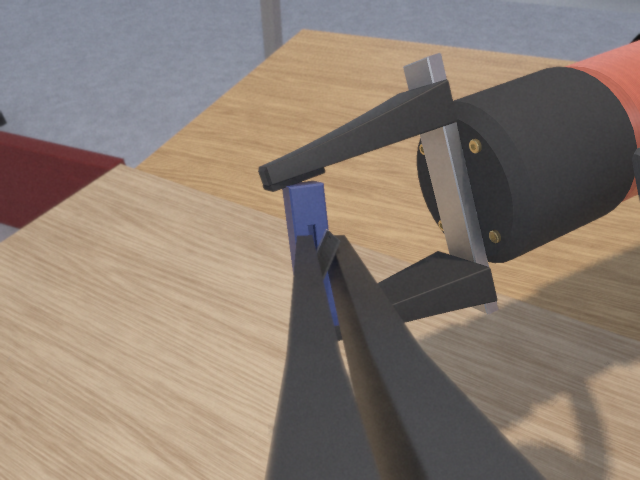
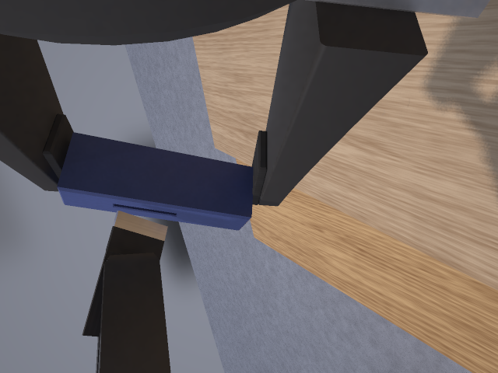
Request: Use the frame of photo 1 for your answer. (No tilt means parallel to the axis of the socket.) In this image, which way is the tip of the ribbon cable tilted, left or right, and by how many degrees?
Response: Right, 7 degrees
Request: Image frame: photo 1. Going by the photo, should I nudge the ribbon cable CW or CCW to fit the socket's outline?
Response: Nudge it 30° CCW.
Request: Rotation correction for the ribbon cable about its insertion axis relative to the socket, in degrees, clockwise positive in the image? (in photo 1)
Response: -30
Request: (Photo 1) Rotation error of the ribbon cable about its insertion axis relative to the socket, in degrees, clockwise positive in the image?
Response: +30
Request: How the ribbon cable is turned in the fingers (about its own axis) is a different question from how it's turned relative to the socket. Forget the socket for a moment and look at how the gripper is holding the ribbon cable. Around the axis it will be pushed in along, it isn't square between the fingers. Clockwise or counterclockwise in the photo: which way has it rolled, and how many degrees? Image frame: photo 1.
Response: clockwise, 23 degrees
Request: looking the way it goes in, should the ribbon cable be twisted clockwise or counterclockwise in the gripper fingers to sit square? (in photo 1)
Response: counterclockwise
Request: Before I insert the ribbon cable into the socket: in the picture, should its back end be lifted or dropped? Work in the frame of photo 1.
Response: Dropped
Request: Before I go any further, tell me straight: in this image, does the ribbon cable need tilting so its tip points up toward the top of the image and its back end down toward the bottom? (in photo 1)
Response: Yes
